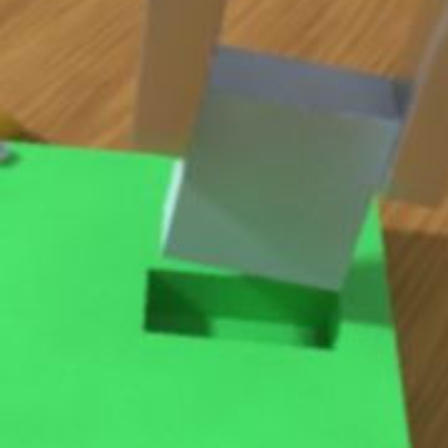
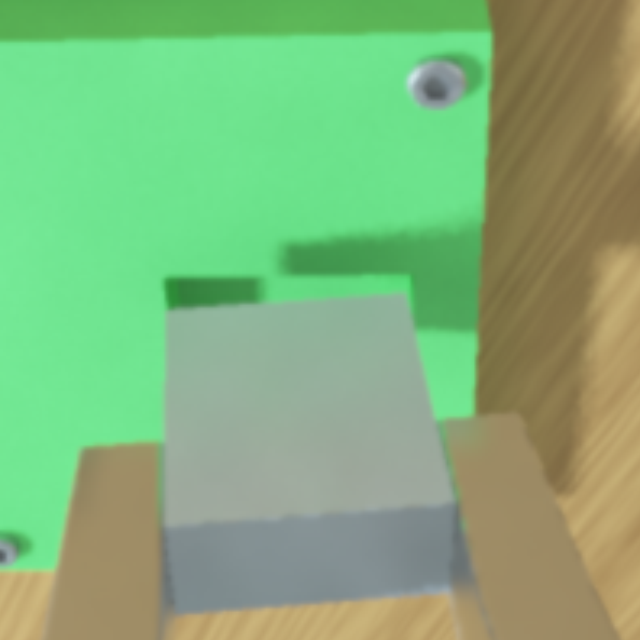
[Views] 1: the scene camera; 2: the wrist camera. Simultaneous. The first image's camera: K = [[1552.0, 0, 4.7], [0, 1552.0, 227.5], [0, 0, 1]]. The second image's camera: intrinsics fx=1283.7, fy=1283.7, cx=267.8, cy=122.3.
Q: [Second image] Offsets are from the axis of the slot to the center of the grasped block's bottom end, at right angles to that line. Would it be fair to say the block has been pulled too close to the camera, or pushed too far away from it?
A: pulled

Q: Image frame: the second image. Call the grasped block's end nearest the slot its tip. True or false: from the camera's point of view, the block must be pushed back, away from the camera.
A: True

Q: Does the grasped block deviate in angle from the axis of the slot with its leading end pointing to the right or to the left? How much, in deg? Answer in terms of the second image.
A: 7° left

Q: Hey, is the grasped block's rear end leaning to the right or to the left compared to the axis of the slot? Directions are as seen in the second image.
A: Right

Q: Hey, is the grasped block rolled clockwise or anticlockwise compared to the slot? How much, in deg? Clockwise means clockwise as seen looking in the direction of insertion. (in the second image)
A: 1° clockwise
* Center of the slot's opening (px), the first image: (242, 308)
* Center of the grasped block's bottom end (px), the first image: (250, 248)
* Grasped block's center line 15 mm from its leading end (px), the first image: (274, 167)
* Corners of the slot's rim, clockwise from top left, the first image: (147, 267), (338, 285), (344, 351), (143, 332)
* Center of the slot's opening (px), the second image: (289, 326)
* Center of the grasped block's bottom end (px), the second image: (287, 344)
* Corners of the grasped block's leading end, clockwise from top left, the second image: (164, 309), (406, 291), (404, 377), (173, 394)
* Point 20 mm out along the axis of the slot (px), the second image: (283, 453)
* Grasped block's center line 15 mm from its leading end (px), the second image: (298, 444)
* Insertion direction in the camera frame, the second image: [0.05, -0.55, 0.83]
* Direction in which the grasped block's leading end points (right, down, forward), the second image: [-0.06, -0.55, 0.83]
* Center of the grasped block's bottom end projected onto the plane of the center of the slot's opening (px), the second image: (290, 297)
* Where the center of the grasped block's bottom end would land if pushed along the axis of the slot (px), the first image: (244, 290)
